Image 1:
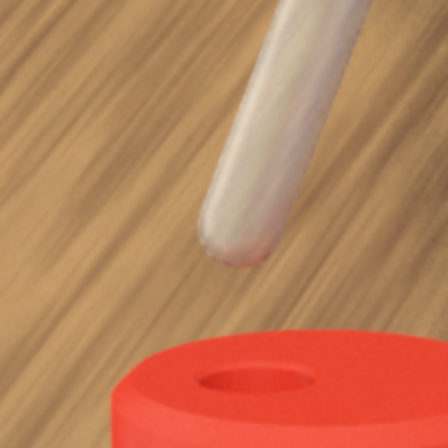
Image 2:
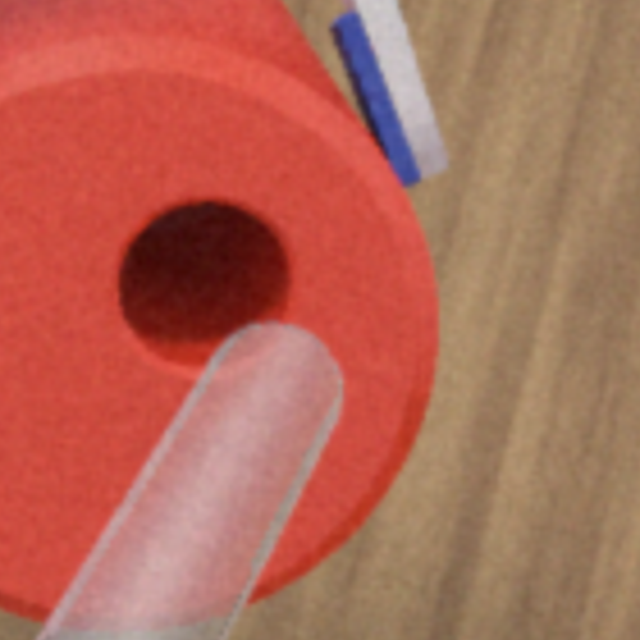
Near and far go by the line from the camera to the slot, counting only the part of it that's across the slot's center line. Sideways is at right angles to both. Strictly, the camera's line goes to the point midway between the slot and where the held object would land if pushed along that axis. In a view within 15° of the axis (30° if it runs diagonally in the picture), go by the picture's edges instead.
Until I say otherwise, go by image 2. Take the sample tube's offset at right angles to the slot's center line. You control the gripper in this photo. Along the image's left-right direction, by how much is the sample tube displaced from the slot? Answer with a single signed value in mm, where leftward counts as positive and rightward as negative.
-4 mm
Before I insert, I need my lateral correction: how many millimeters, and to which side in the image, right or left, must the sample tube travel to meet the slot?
4 mm, left
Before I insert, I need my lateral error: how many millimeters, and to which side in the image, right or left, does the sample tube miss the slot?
4 mm, right
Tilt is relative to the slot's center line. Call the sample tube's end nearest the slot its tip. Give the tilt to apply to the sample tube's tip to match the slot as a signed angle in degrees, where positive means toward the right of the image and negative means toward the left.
-21°
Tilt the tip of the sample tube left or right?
Left
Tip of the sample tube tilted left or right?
Right
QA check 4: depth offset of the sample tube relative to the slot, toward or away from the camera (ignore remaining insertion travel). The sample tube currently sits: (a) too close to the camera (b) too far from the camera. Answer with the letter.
b
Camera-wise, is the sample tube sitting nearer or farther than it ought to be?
farther
